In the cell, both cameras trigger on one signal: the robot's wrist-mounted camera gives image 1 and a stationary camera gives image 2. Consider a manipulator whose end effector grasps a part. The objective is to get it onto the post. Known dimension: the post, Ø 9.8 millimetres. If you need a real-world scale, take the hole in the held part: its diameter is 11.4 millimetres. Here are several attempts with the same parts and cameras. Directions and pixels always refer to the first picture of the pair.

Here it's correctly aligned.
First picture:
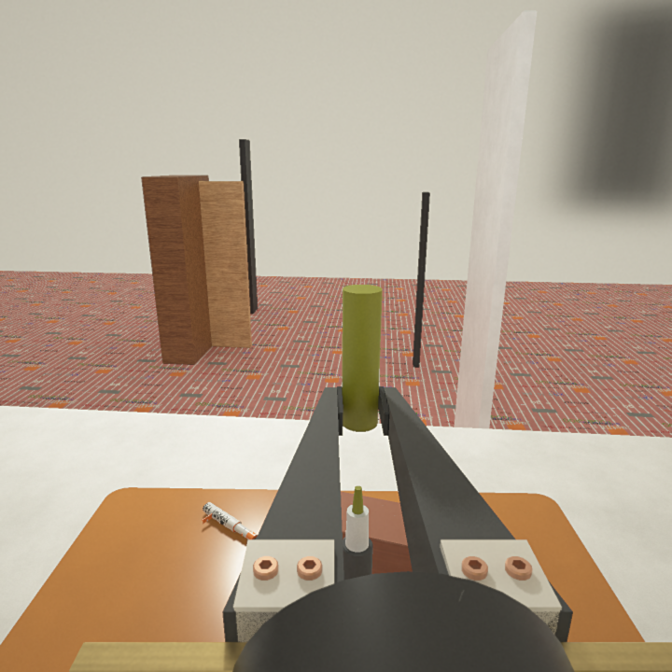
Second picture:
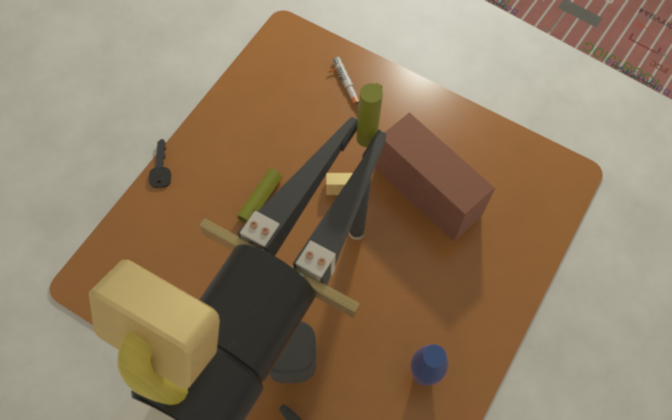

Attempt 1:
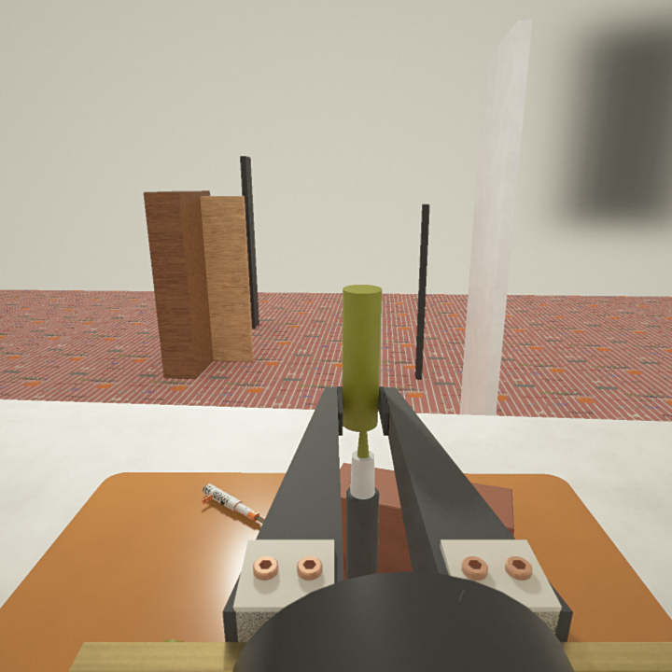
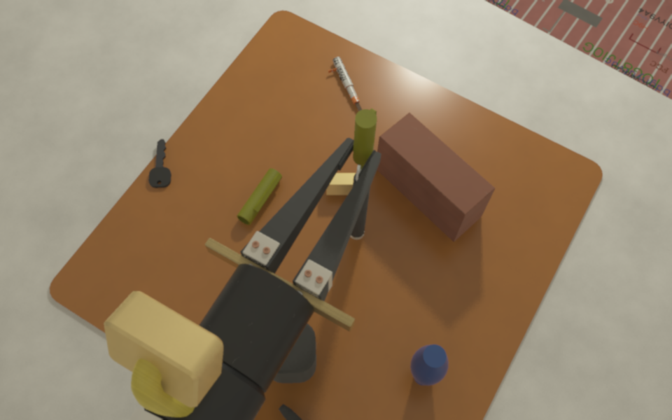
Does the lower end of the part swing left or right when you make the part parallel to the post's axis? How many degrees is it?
1 degree right
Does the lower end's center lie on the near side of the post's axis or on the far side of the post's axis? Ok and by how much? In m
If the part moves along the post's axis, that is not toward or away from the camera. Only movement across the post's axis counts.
0.000 m
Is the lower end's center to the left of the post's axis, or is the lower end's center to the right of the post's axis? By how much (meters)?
0.001 m left
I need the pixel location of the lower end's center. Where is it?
(359, 423)
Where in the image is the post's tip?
(363, 429)
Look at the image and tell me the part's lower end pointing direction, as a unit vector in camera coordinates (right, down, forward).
[0.00, 0.95, 0.32]

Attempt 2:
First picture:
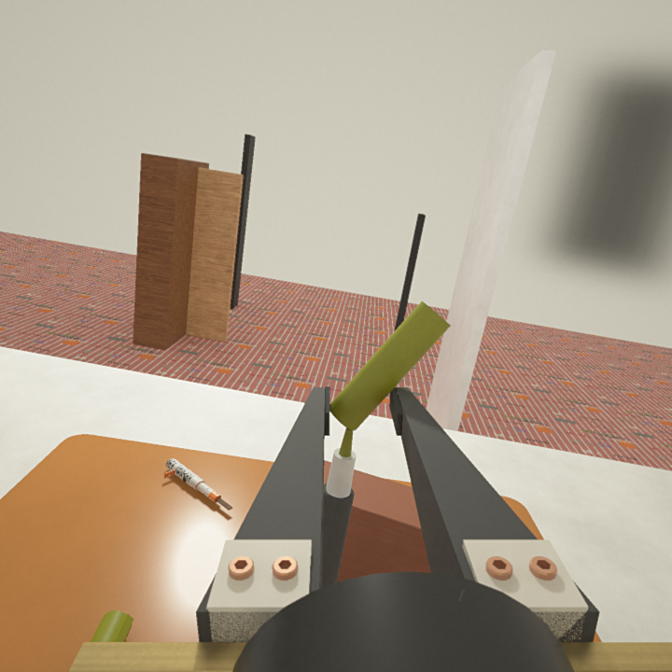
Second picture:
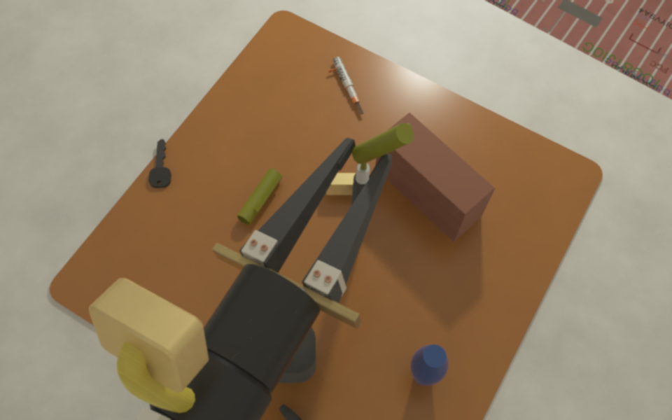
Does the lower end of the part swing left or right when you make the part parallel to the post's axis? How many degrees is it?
31 degrees right
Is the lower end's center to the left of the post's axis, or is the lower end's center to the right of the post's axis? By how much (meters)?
0.004 m left
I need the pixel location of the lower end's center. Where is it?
(341, 418)
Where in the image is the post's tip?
(349, 428)
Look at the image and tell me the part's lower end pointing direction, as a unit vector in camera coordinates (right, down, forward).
[-0.65, 0.75, 0.14]

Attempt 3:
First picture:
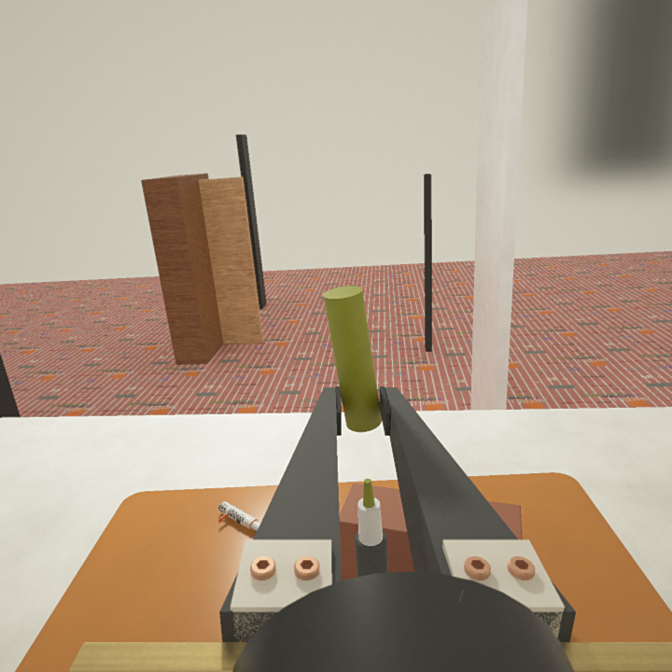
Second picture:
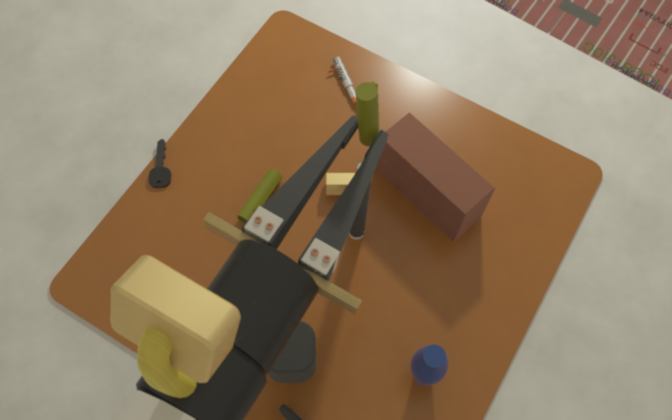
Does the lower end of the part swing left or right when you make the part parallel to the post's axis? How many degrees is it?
5 degrees left
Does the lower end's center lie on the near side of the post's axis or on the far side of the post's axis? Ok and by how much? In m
0.005 m to the far side
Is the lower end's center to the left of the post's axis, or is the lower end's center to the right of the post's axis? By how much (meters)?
0.000 m
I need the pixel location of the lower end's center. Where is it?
(363, 422)
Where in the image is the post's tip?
(367, 480)
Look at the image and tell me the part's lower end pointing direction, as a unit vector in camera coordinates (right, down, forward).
[0.16, 0.92, 0.36]

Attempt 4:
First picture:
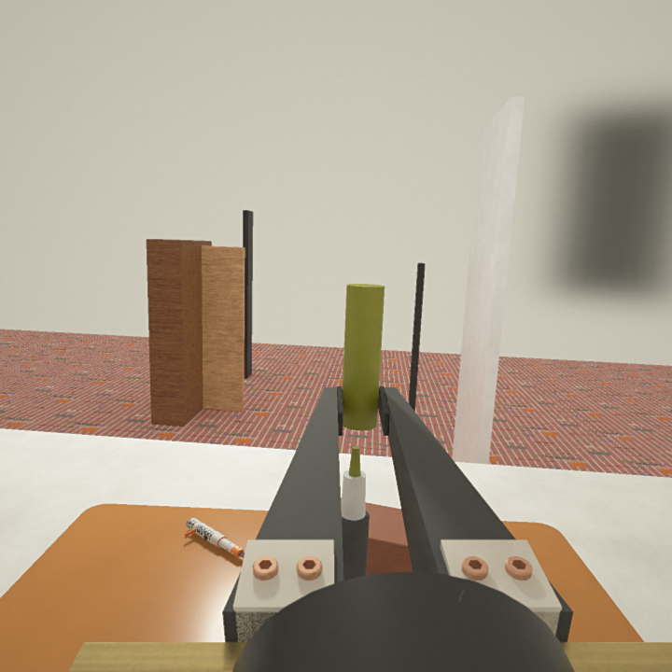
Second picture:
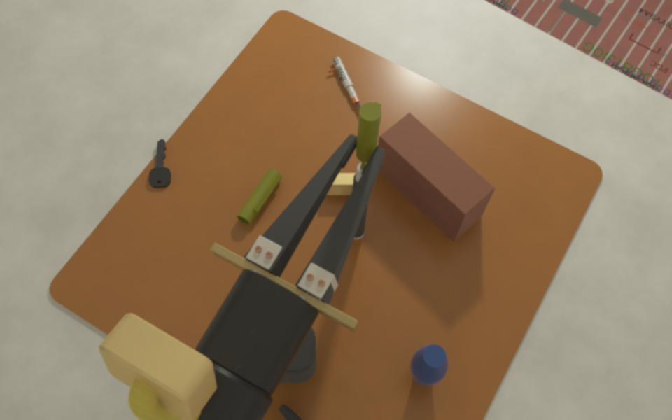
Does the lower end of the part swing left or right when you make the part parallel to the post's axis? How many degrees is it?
0 degrees
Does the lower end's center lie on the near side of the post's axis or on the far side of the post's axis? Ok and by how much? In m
0.000 m
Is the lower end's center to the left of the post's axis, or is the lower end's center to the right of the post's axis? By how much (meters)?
0.001 m right
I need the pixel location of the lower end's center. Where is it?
(358, 424)
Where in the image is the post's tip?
(355, 447)
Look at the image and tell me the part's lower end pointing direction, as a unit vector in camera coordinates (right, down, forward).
[-0.04, 0.98, 0.18]

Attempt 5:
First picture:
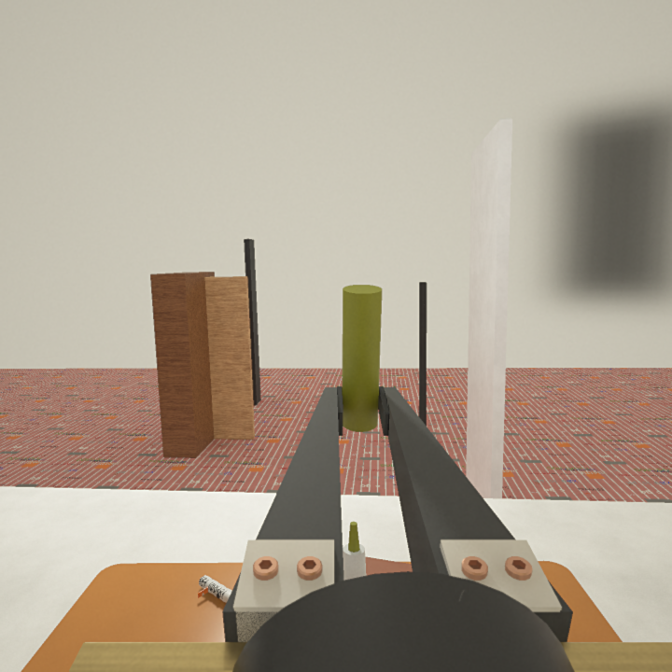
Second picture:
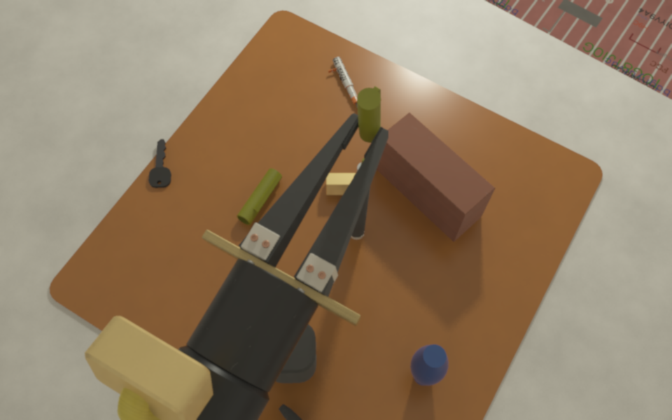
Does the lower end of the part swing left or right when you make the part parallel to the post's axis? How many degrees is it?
2 degrees right
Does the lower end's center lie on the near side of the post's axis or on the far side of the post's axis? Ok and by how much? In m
0.002 m to the near side
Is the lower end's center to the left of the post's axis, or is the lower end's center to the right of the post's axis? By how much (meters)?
0.003 m right
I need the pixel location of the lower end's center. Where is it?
(359, 423)
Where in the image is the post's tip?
(353, 523)
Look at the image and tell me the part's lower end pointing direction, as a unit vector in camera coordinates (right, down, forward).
[0.00, 0.95, 0.32]
